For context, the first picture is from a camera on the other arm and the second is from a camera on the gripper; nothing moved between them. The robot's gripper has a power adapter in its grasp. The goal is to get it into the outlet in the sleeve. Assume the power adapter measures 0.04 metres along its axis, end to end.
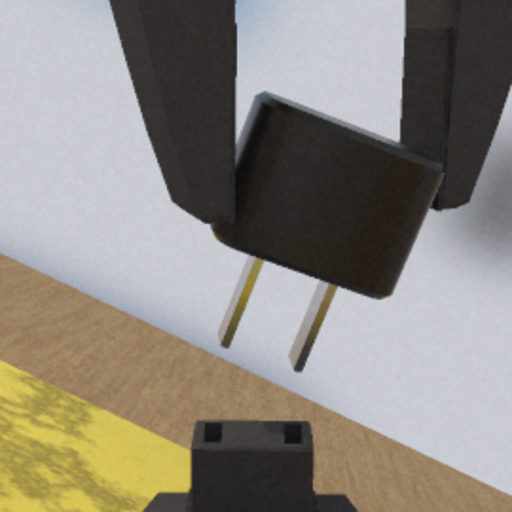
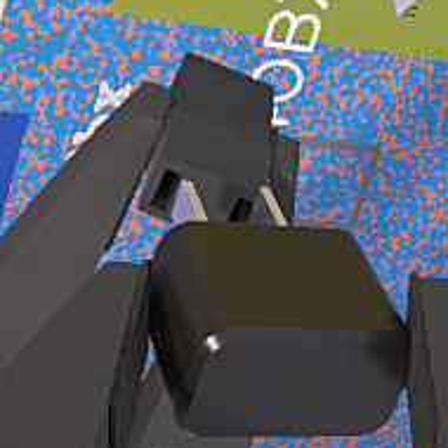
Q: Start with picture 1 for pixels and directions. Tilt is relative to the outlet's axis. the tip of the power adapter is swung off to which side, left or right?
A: left
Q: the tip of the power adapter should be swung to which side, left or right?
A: right
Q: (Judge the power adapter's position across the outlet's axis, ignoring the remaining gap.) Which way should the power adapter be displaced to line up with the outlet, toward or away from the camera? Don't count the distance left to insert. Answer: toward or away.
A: toward
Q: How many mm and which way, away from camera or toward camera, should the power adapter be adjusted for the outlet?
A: 8.0 mm toward the camera.
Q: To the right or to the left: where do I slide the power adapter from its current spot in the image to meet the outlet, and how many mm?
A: To the left, 0.7 mm
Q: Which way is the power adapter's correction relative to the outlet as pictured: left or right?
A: Left
